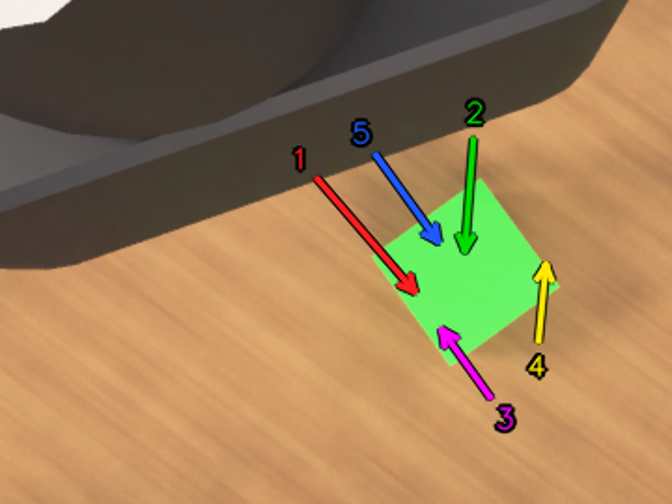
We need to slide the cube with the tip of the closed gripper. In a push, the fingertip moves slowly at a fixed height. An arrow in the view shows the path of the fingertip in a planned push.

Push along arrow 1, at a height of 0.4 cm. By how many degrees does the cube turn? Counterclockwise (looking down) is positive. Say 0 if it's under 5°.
19
